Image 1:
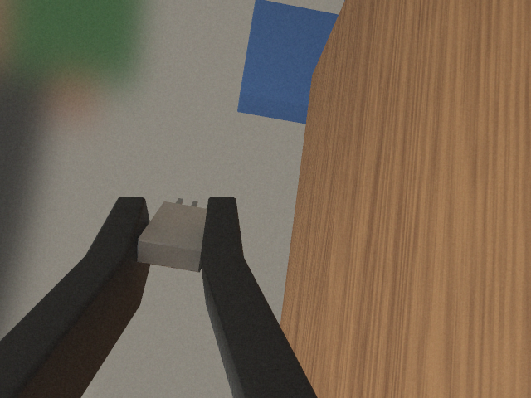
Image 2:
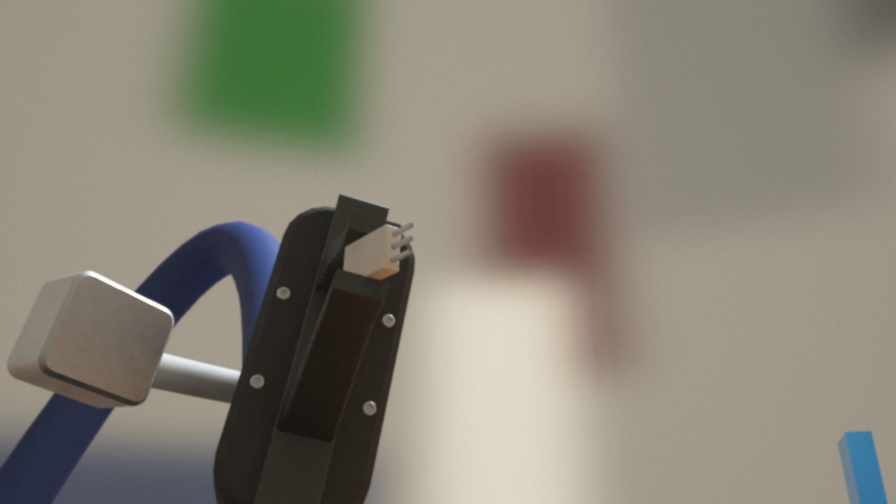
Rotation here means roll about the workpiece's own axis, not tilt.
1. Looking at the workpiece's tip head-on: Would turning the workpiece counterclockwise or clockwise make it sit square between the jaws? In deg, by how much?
clockwise, 10.2°

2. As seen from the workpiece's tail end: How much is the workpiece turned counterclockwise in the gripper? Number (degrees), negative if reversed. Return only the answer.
-10.2

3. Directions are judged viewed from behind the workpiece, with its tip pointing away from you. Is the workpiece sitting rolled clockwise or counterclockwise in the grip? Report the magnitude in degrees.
clockwise, 10.2°
